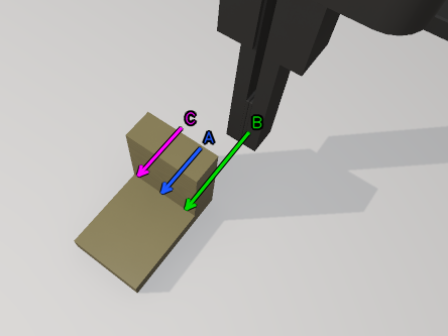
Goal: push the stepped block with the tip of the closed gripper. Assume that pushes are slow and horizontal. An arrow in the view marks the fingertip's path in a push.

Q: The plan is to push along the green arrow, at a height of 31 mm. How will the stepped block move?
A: It slides, and turns clockwise by about 35° (seen from above).
